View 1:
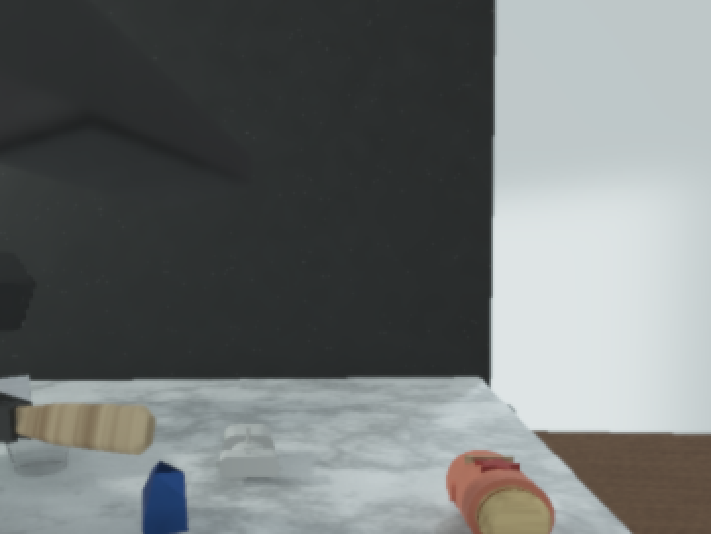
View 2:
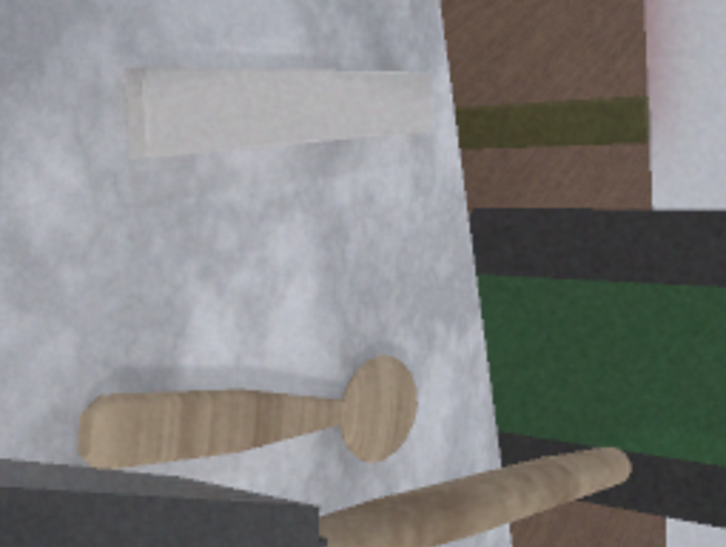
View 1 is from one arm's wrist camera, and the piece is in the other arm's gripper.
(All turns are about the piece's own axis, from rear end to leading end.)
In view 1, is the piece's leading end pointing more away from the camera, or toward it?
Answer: toward
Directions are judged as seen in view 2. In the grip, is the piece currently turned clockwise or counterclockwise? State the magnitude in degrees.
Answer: counterclockwise, 18°
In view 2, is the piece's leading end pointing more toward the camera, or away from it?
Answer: away
